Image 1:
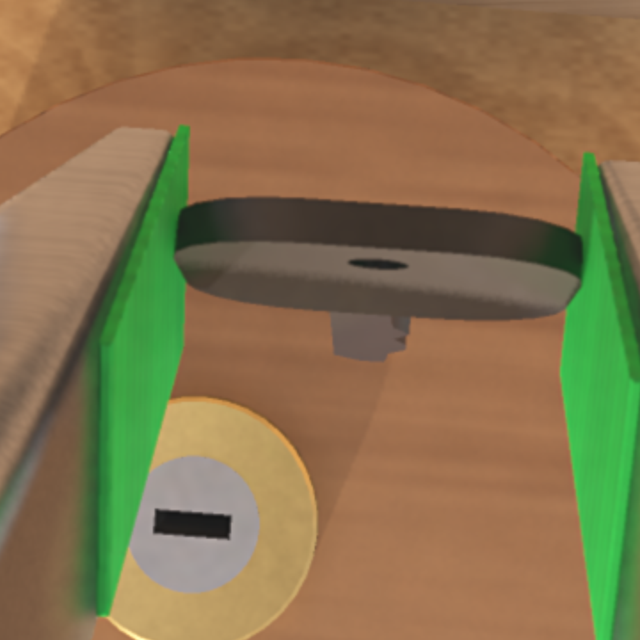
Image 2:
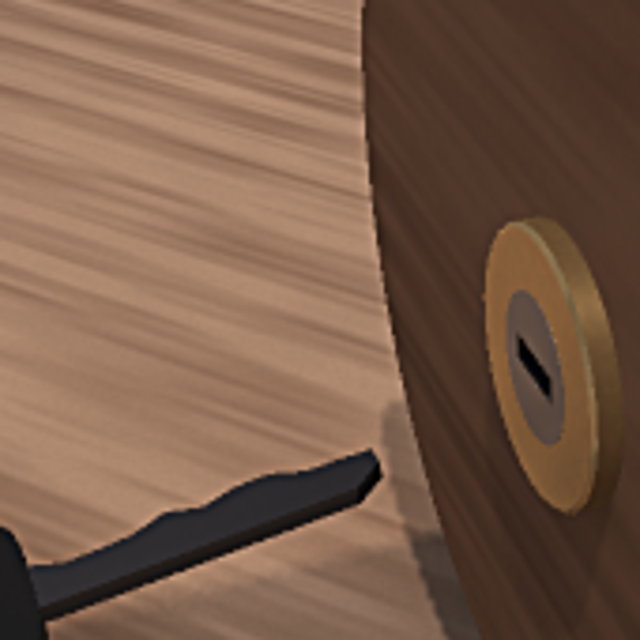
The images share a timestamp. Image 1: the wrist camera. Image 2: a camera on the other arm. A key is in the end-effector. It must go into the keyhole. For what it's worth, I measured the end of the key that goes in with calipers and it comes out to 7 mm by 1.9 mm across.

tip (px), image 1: (372, 351)
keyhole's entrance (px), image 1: (192, 524)
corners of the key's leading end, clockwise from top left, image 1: (361, 340), (384, 342), (382, 362), (360, 360)
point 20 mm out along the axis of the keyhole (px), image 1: (169, 558)
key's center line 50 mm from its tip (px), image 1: (378, 253)
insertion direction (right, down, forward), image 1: [0.00, 0.12, 0.99]
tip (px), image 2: (377, 462)
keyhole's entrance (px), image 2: (534, 367)
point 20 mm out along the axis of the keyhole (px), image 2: (299, 415)
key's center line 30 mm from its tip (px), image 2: (60, 582)
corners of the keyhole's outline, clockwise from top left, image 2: (518, 332), (552, 379), (551, 404), (517, 356)
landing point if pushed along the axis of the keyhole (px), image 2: (467, 443)
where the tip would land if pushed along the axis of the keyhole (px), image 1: (371, 346)
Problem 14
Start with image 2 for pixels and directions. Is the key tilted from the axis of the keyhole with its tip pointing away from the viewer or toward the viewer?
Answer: toward
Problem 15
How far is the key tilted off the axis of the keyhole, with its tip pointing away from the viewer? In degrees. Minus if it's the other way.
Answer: -6
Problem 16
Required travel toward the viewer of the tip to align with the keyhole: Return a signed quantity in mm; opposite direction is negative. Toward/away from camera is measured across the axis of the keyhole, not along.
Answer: 23.8
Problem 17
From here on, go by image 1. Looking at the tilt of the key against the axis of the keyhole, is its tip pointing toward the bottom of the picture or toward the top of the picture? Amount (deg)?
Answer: down, 10 degrees
